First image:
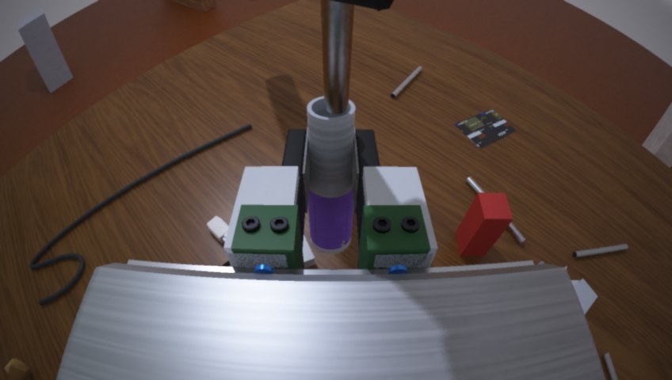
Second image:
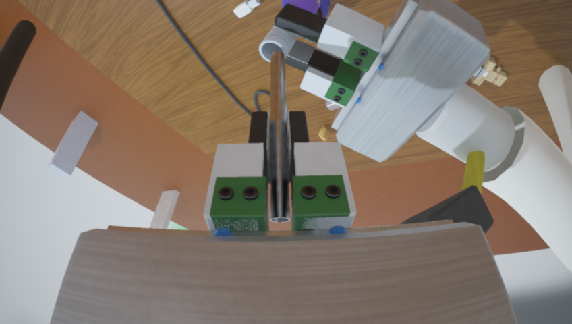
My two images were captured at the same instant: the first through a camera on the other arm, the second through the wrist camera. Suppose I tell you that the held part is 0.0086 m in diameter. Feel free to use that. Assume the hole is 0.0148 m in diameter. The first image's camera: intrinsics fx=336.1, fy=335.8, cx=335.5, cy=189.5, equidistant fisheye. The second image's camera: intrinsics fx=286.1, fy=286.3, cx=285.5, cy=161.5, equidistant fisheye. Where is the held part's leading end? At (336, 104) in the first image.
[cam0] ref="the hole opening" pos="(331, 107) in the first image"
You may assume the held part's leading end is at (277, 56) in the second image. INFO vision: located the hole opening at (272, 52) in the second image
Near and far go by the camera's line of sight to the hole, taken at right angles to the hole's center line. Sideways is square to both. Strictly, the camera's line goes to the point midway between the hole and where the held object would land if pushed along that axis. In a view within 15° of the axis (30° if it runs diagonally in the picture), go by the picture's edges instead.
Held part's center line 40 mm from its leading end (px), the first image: (337, 13)
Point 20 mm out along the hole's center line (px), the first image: (331, 57)
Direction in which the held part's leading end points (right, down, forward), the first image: [-0.01, 0.41, 0.91]
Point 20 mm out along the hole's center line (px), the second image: (259, 71)
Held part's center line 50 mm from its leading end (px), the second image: (278, 123)
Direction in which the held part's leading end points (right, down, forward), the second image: [-0.03, -0.90, 0.44]
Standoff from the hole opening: 3.7 mm
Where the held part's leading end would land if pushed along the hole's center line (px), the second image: (279, 52)
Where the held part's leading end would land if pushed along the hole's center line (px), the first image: (336, 113)

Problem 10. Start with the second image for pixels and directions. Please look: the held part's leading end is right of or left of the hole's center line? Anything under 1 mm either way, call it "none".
Right

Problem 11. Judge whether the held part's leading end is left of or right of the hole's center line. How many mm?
Right, 4.1 mm

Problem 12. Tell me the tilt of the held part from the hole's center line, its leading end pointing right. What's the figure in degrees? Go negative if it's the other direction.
-21

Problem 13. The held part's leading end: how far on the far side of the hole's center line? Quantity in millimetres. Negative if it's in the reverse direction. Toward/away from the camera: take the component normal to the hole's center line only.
-2.9

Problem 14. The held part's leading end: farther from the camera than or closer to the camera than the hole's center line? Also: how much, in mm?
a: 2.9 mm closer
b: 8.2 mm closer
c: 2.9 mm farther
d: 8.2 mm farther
a
